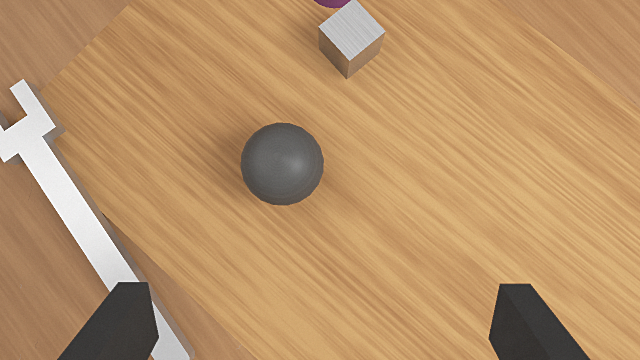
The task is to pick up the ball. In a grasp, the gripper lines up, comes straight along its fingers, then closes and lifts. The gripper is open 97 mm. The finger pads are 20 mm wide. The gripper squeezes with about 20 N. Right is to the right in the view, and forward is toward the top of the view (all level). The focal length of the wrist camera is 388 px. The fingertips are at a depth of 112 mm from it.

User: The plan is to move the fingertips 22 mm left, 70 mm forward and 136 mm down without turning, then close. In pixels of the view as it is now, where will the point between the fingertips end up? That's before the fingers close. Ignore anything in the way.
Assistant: (289, 159)

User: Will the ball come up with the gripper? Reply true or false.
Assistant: true

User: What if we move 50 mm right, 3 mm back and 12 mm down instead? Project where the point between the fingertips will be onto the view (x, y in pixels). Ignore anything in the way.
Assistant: (480, 310)

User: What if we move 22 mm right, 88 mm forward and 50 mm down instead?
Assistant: (373, 82)
